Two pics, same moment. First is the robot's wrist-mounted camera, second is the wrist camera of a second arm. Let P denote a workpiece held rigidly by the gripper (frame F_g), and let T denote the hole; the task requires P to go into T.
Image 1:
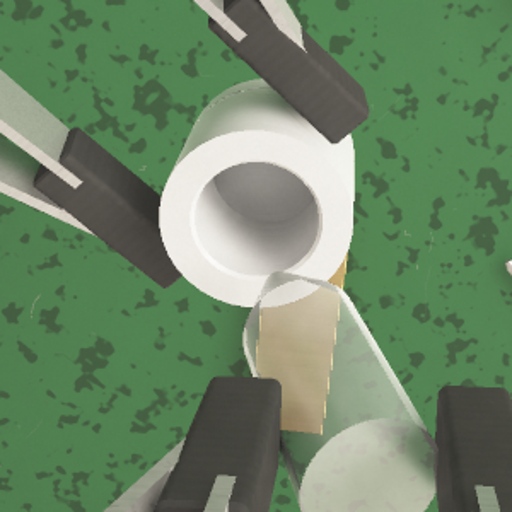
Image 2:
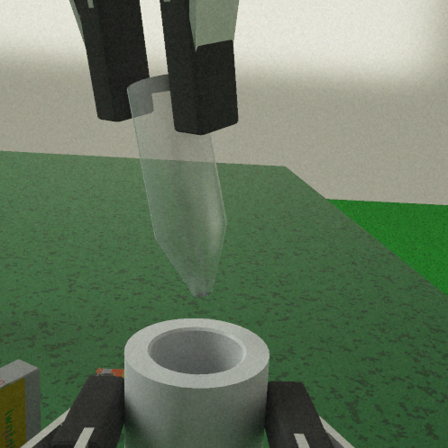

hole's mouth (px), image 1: [256, 221]
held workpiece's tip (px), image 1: [278, 283]
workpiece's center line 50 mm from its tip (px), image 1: [368, 474]
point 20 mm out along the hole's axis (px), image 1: [243, 276]
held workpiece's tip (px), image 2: [203, 294]
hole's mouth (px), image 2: [197, 348]
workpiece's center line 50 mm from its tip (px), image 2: [165, 90]
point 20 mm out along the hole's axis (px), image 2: [199, 267]
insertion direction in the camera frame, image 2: [-0.04, 0.97, 0.24]
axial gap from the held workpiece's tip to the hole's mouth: 10.5 mm
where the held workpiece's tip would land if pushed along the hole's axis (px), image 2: [201, 334]
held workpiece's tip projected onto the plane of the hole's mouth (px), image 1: [282, 254]
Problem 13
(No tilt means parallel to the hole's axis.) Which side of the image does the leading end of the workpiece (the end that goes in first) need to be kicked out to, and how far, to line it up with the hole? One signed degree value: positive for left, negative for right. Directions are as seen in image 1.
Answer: -17°
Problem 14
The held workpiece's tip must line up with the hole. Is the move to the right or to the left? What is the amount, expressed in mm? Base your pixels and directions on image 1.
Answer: left, 5.6 mm
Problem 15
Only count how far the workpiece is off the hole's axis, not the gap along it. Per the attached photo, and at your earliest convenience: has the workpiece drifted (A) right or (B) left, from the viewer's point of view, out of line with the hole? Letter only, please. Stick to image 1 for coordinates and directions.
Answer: A
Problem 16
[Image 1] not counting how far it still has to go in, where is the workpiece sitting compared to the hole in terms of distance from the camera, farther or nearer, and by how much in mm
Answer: farther, 5.3 mm
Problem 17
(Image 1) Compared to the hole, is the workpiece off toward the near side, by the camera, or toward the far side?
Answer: Toward the far side, 5.3 mm.
